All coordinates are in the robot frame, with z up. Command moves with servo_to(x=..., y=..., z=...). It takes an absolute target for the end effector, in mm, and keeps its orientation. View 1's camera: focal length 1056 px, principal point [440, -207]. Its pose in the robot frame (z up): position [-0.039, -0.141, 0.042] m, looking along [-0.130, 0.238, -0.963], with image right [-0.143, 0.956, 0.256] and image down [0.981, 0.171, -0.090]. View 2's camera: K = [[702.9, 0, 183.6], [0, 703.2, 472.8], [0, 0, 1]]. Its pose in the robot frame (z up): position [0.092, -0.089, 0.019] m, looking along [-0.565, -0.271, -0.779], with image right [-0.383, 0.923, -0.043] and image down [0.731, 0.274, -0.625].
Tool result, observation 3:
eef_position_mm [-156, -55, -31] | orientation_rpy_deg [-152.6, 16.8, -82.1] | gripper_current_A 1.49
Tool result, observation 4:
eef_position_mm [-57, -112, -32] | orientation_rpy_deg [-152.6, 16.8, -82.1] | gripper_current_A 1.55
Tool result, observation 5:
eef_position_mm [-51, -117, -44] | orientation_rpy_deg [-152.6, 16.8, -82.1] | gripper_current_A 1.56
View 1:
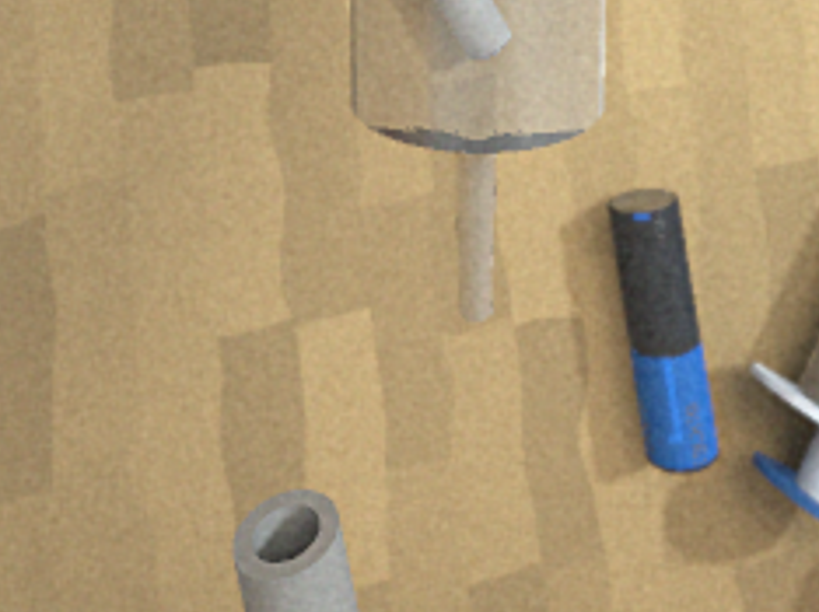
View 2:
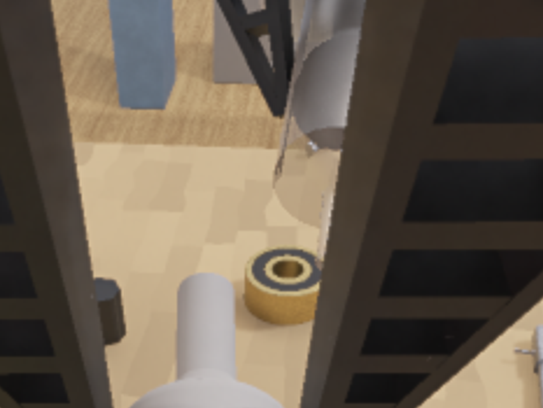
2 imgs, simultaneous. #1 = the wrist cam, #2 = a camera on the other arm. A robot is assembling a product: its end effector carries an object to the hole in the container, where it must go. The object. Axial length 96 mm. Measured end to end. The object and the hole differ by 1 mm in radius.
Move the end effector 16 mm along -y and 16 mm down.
servo_to(x=-51, y=-133, z=-60)

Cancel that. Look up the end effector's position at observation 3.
[-156, -55, -31]
